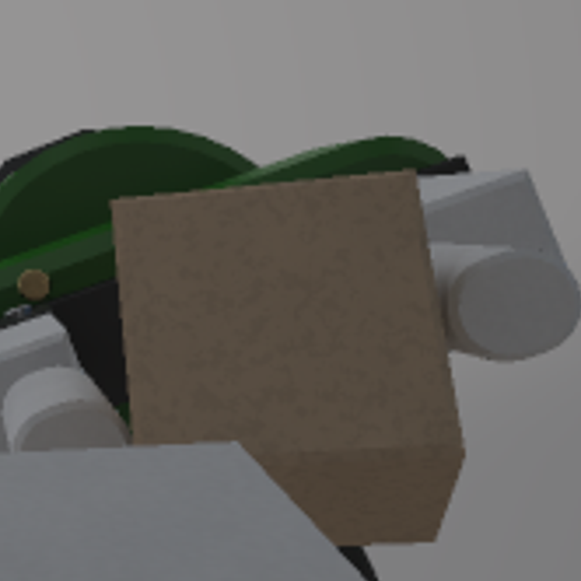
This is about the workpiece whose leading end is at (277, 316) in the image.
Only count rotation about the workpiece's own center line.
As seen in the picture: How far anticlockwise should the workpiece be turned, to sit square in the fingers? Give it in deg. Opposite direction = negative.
16
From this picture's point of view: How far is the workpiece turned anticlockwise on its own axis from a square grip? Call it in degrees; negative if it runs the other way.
-16
